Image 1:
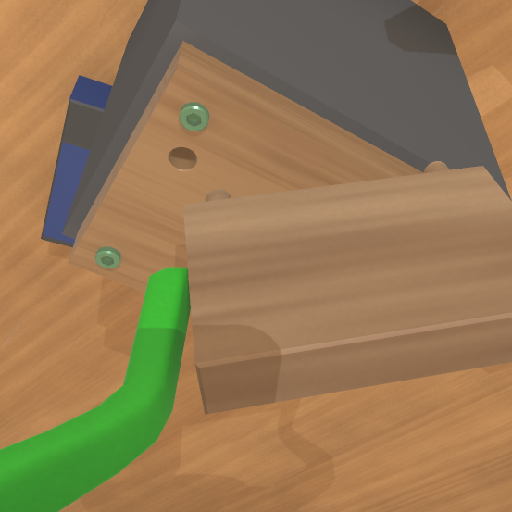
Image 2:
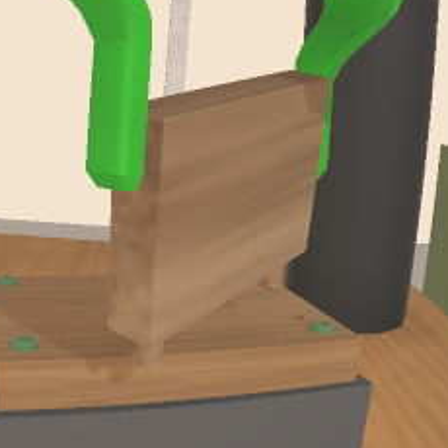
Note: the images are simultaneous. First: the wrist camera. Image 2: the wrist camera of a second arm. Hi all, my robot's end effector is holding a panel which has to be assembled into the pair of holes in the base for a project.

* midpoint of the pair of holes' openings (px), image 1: (277,204)
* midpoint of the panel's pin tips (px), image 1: (328,184)
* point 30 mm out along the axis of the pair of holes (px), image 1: (275,342)
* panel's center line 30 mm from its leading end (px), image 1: (377,304)
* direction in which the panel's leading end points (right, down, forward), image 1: [-0.19, -0.58, 0.79]
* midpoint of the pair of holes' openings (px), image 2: (208,321)
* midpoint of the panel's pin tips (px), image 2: (215,321)
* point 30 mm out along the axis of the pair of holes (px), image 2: (221,160)
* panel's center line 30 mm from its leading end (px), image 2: (233,152)
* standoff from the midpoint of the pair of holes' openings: 4.0 mm
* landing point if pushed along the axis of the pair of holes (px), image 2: (213,343)
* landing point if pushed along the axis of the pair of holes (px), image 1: (327,168)
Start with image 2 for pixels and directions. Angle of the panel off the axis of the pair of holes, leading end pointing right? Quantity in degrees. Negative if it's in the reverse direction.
-1.1
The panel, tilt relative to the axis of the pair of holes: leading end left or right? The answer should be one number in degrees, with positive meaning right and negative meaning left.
-1.1
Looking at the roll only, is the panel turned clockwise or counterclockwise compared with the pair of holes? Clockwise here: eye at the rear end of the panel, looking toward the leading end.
counterclockwise
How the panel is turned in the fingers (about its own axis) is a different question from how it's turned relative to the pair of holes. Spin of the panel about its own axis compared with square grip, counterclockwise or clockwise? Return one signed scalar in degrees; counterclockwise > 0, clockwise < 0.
1.0
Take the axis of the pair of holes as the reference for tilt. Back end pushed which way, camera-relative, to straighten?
Away from the camera.
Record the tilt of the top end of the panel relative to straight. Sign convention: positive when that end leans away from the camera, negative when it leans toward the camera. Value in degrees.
-11.7°
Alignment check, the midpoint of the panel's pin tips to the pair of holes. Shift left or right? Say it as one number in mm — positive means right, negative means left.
-1.1
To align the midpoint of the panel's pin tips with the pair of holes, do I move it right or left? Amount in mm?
left, 1.1 mm
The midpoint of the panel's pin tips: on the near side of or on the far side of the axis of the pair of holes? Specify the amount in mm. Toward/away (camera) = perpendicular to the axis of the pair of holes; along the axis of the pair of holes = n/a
near side, 10.9 mm
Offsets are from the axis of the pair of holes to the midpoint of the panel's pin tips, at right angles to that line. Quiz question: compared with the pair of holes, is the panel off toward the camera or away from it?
Toward it
